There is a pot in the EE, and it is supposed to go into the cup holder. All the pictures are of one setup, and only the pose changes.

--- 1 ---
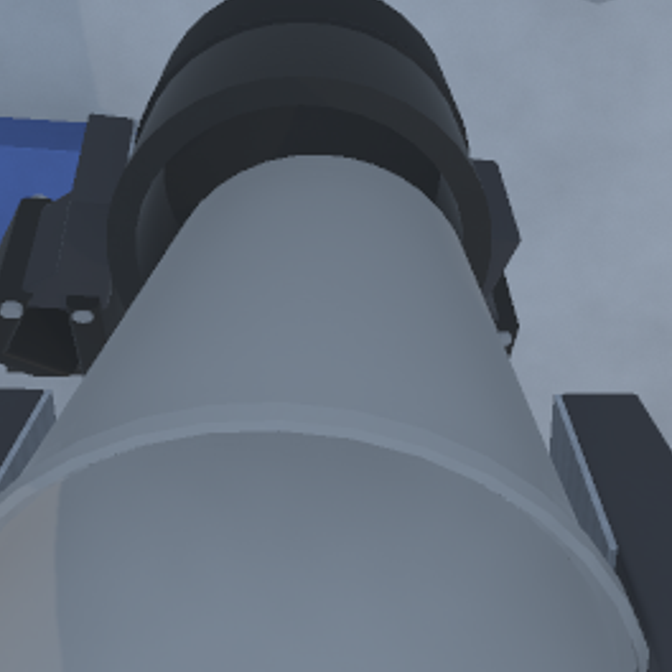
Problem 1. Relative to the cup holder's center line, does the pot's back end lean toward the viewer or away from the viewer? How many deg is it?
toward, 6°
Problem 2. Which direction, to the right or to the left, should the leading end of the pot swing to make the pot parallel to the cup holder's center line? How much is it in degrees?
left, 3°
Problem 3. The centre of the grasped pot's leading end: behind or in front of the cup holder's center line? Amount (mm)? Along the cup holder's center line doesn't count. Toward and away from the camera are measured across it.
behind, 3.5 mm

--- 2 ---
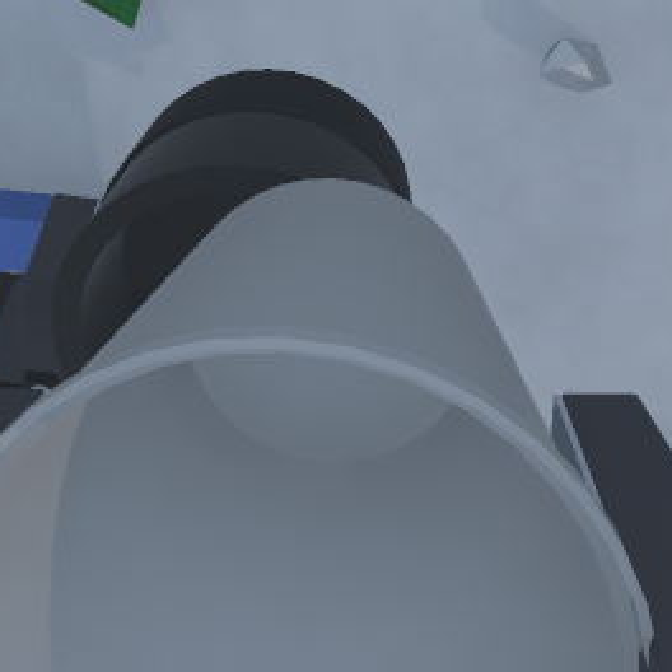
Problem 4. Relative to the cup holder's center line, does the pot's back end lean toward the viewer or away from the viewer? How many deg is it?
toward, 8°
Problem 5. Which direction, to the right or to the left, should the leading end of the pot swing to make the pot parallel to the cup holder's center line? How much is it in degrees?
left, 3°
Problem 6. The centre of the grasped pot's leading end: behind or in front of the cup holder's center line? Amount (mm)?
in front, 10.8 mm

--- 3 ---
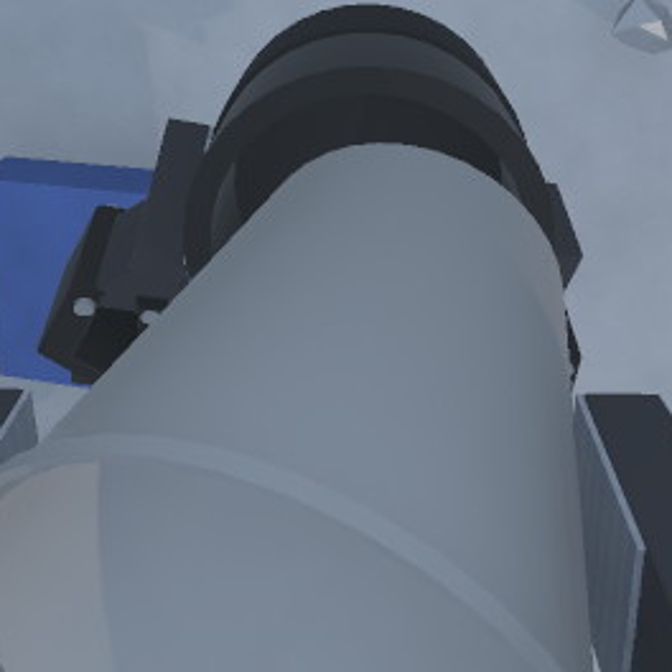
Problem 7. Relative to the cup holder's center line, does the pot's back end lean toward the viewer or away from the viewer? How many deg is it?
away, 6°
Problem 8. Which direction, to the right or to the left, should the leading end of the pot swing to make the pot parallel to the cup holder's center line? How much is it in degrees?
left, 16°

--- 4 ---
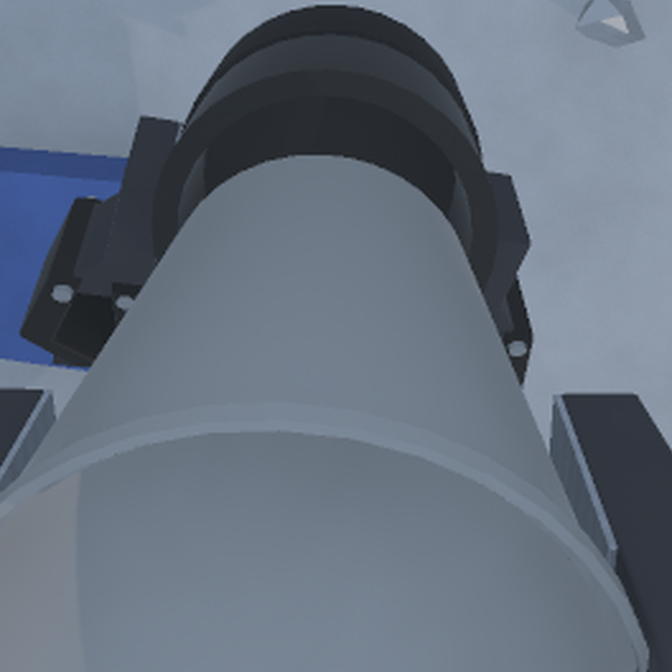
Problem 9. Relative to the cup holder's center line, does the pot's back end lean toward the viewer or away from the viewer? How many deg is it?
0°
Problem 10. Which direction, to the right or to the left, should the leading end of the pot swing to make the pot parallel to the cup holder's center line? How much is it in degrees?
0°
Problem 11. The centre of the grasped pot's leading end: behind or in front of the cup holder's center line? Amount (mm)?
0.0 mm

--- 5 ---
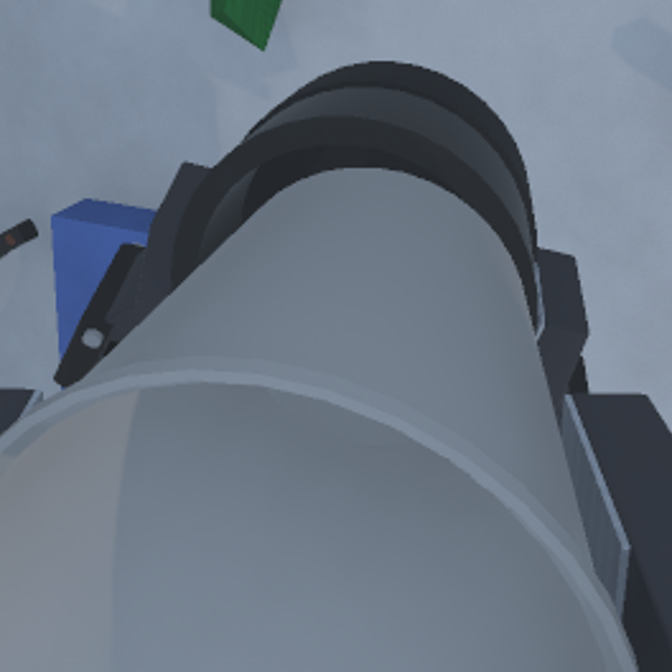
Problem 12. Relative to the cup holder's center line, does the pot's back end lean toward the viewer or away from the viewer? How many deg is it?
away, 2°
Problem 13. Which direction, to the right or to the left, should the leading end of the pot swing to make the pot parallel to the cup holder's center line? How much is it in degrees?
right, 1°
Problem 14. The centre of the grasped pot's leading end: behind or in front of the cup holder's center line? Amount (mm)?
in front, 4.2 mm

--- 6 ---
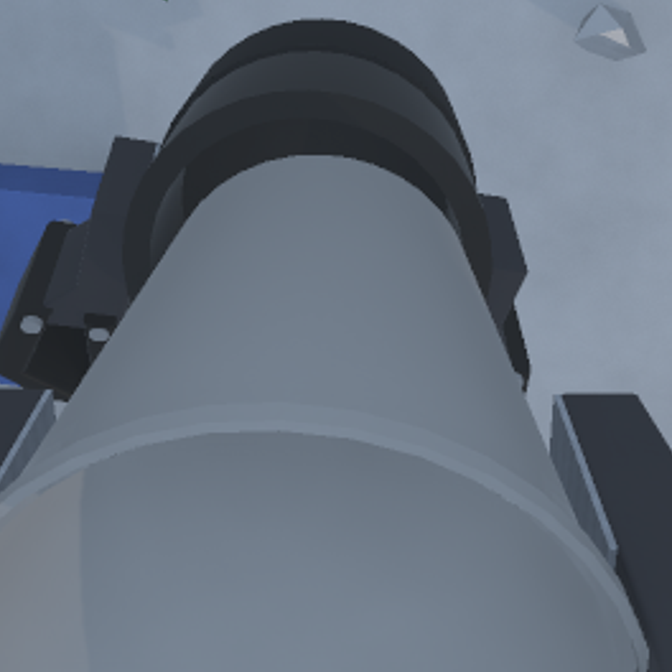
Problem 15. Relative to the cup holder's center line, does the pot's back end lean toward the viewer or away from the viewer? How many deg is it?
away, 1°
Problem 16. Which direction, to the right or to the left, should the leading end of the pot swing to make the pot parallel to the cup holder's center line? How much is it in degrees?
0°
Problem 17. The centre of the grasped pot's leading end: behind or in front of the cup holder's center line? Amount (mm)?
in front, 1.1 mm

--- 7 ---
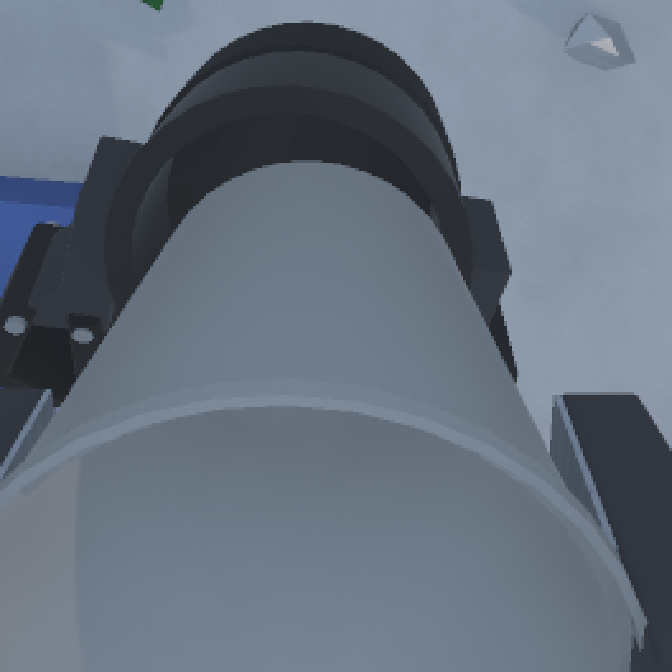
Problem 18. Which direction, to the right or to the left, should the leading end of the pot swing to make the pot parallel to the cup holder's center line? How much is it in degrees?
right, 2°
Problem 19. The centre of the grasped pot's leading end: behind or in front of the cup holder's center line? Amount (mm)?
behind, 1.0 mm

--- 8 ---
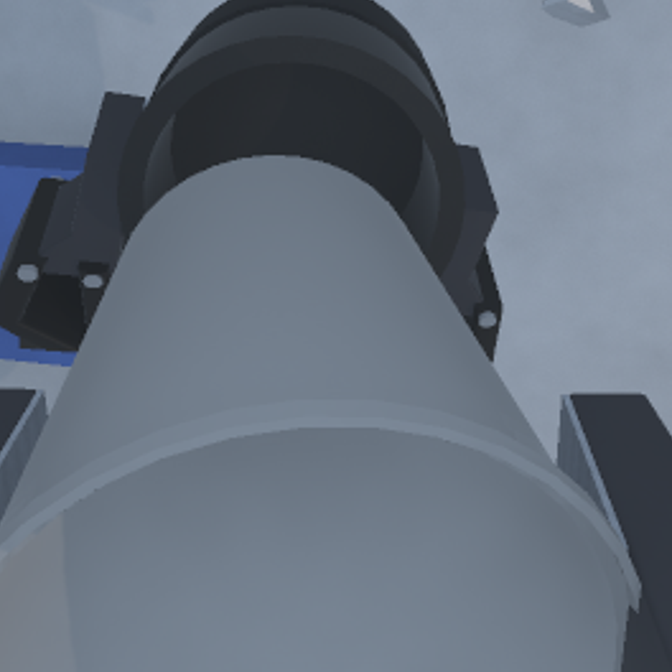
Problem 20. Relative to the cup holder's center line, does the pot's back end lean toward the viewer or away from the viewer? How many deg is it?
toward, 1°
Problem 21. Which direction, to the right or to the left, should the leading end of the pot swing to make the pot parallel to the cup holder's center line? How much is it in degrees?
right, 6°
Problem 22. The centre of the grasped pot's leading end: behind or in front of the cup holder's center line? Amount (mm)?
behind, 6.8 mm
